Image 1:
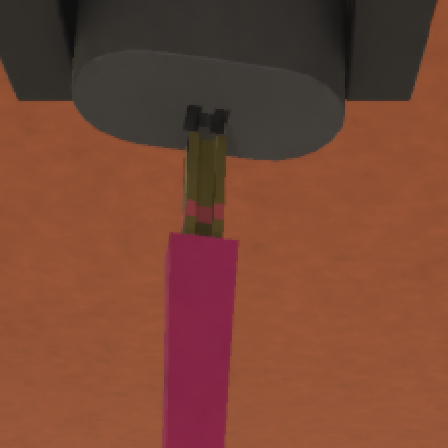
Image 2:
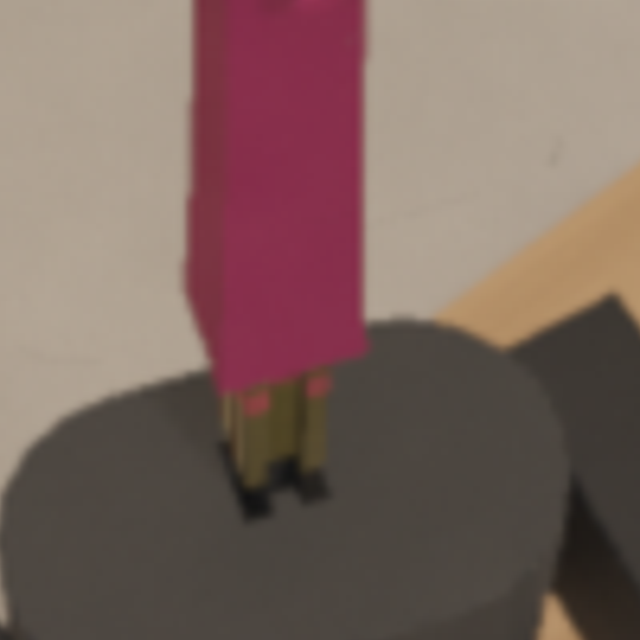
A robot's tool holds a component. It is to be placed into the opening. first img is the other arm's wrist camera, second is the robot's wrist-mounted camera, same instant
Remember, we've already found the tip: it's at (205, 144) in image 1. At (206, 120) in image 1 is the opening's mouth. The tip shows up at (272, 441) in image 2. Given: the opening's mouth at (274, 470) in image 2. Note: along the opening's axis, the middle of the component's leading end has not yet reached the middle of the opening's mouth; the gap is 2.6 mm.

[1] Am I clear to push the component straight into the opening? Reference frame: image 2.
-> Yes. It's lined up and straight, so guide it straight in.
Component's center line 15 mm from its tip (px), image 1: (199, 286)
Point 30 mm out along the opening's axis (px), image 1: (194, 410)
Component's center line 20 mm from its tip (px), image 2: (276, 213)
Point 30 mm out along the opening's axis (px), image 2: (279, 115)
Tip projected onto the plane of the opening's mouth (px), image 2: (272, 467)
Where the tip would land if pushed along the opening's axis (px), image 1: (206, 120)
